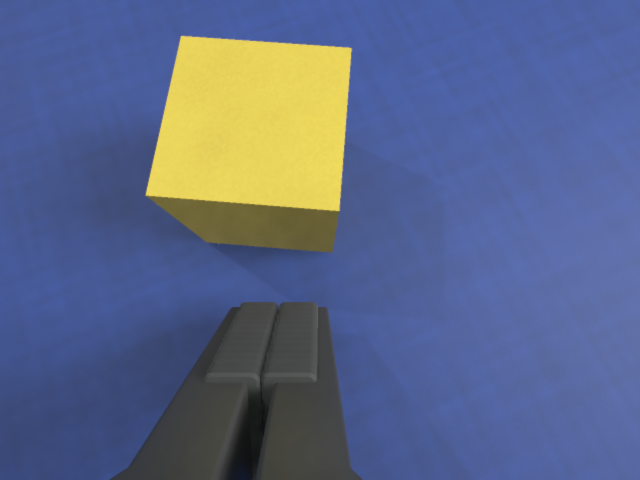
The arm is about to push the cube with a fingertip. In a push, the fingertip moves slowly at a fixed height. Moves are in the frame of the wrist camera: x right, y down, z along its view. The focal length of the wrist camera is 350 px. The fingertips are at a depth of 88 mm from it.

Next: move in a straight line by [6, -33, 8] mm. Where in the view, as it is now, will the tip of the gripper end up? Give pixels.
[307, 217]

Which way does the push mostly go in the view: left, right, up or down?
up

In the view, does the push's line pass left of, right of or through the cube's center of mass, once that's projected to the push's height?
Right of it

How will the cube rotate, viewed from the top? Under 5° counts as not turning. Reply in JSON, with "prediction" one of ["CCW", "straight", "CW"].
{"prediction": "CCW"}

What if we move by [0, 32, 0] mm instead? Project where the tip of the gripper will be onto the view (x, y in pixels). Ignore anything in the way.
[280, 473]

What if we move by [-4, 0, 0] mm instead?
[266, 344]
